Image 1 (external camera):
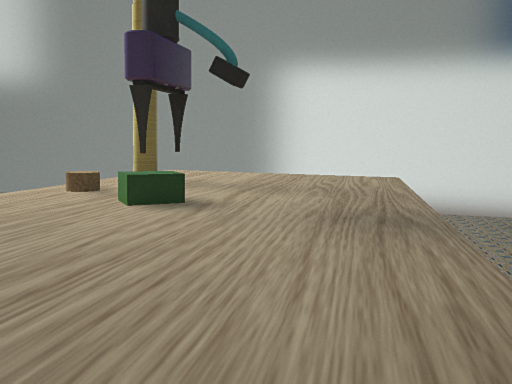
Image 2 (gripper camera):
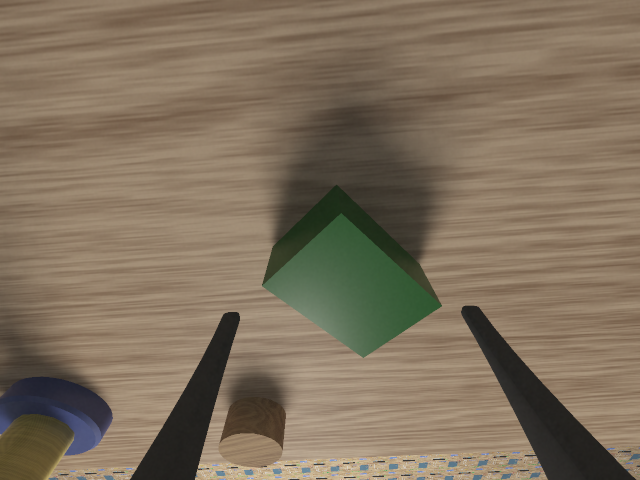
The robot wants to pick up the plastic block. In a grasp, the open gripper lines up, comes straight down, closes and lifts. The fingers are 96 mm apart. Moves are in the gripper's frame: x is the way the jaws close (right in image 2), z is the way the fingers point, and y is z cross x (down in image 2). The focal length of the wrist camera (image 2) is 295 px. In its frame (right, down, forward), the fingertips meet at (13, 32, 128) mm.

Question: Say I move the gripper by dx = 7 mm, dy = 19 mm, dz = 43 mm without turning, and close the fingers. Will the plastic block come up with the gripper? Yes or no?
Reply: Yes
